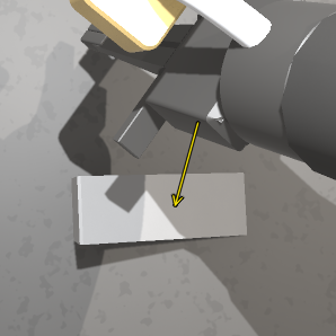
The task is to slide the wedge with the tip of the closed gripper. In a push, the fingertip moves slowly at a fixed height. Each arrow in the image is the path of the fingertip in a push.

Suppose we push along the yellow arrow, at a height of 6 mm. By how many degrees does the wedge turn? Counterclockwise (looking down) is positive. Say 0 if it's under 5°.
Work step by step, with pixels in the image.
The push goes from [198, 122] to [175, 205].
In the image, it goes mostly down.
The center of mass is at [136, 207].
The push's line passes right of the center of mass.
Pushing down, right of the center of mass, turns it clockwise.
Answer: -30
